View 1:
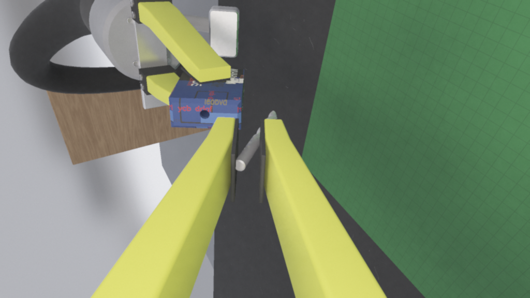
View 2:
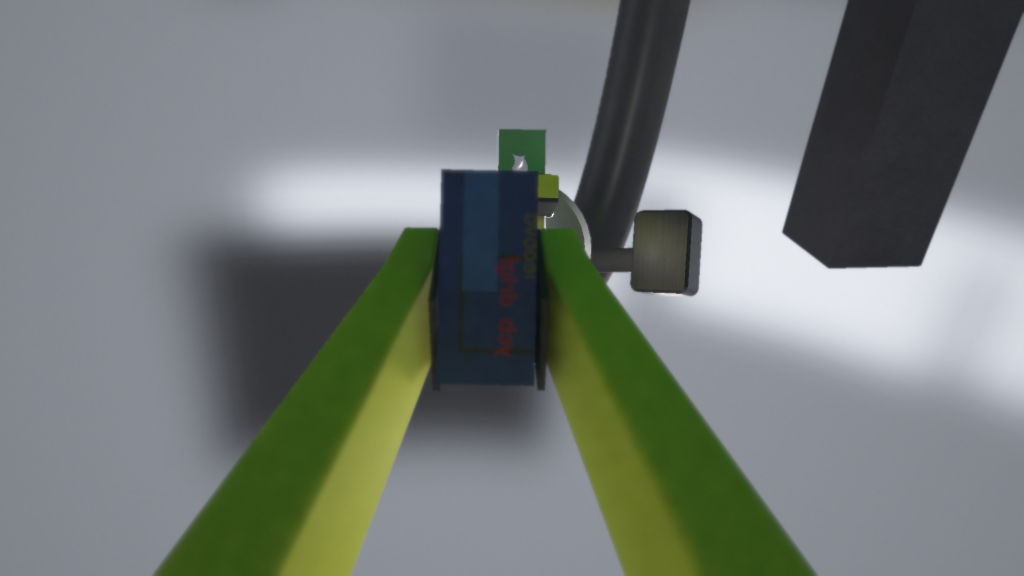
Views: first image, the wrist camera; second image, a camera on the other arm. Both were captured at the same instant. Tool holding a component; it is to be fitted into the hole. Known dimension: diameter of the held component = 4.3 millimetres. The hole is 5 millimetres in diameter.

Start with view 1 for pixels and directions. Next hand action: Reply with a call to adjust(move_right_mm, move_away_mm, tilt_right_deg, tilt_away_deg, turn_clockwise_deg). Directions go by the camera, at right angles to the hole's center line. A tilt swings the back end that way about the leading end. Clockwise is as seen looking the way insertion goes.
adjust(-34.1, 7.2, 16, 4, 0)
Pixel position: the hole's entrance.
[204, 114]
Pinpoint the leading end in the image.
[274, 114]
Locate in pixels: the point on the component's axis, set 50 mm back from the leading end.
[244, 157]
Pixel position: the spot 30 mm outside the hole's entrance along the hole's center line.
[195, 143]
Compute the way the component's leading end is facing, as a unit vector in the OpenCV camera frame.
[0.23, -0.39, 0.89]
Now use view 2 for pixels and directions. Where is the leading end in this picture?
[517, 152]
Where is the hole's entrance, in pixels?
[496, 286]
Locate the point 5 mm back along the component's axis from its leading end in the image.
[518, 161]
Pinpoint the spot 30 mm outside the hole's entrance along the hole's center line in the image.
[498, 288]
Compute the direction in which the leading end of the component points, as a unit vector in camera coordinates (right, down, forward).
[-0.08, -0.28, -0.96]
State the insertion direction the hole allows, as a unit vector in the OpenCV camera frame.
[0.01, -0.02, -1.00]
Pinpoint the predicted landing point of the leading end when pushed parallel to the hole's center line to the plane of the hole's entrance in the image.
[517, 146]
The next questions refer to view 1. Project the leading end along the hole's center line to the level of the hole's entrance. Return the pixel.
[273, 108]
